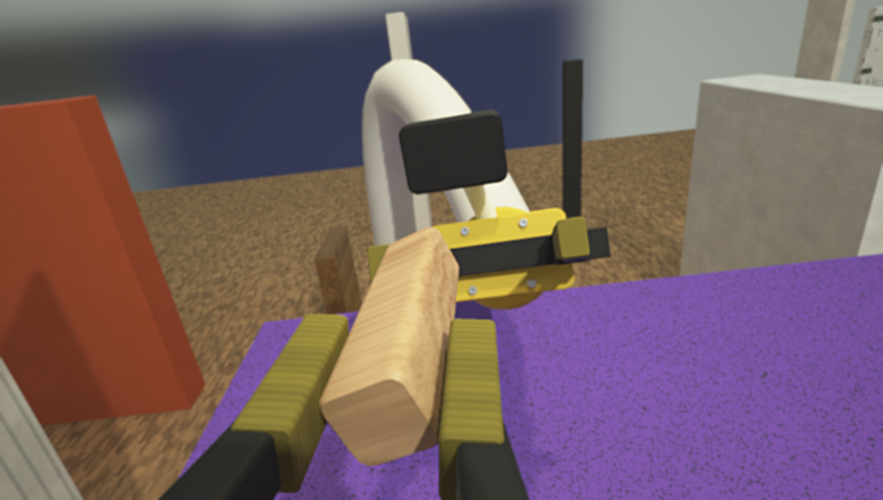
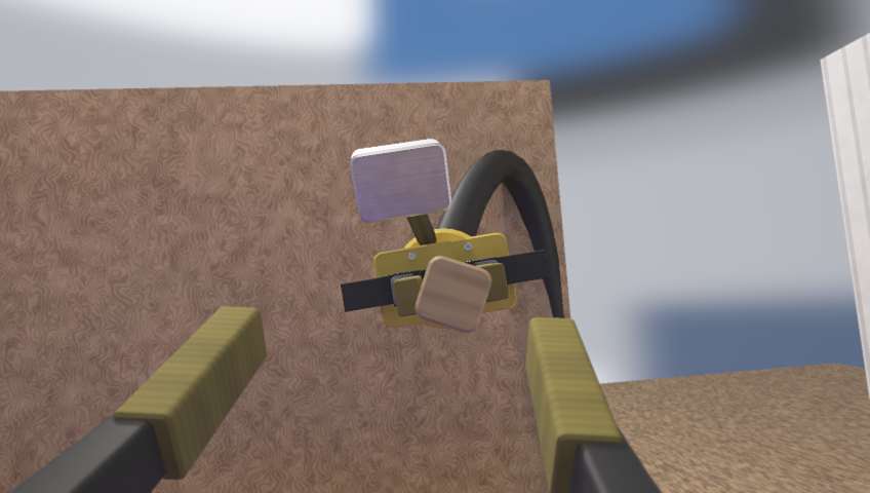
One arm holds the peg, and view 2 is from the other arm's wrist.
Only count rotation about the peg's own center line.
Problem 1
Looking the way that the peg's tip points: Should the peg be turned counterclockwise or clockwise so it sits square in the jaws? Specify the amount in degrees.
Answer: clockwise, 27 degrees

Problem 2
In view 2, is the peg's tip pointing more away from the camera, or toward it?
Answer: toward

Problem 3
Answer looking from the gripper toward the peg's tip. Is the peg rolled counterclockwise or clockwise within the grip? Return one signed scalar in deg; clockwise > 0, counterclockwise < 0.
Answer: -27

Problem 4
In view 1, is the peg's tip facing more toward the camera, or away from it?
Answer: away
